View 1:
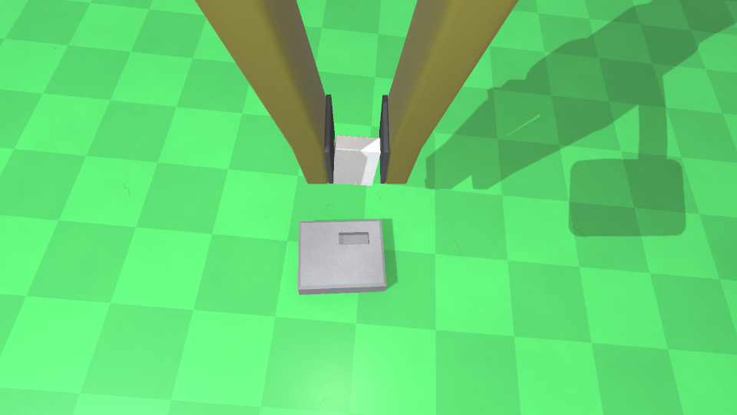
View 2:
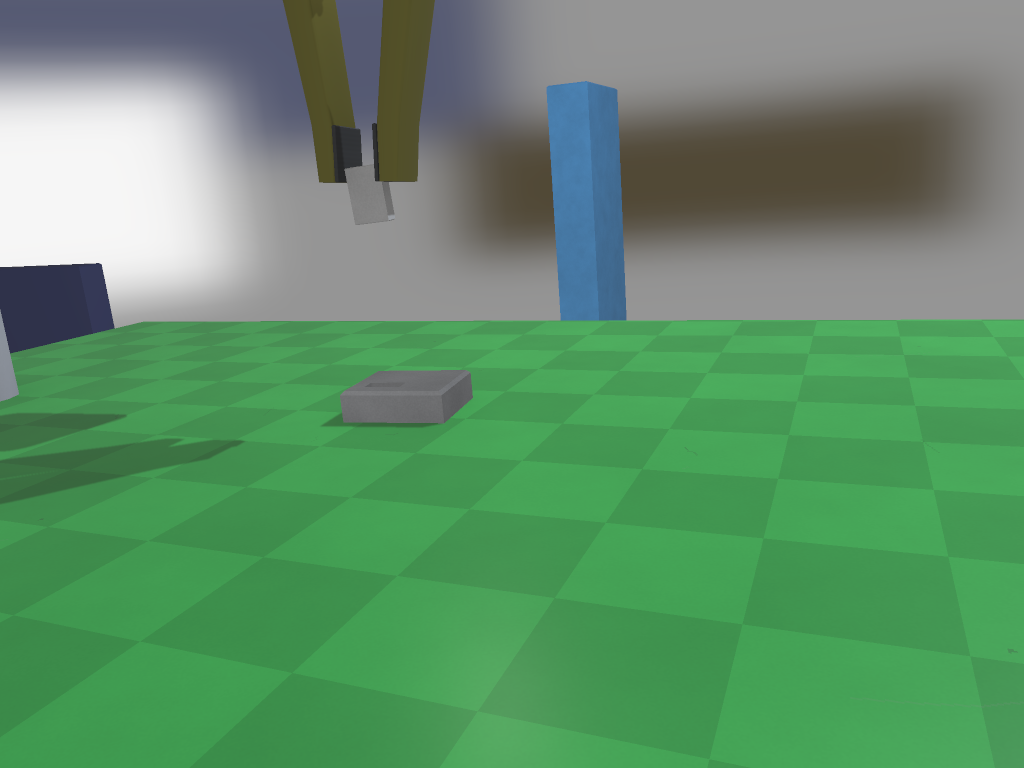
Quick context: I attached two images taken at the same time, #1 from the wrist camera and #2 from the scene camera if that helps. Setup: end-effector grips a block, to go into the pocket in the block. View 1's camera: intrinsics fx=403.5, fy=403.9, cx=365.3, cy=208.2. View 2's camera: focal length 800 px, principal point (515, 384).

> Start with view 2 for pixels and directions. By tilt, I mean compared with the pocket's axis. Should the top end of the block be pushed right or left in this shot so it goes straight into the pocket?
Right.

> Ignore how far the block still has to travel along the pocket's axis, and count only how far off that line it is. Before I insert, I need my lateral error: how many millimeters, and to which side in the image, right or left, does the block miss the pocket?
4.3 mm, right

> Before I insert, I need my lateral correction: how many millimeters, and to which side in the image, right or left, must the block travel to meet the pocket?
4.3 mm, left
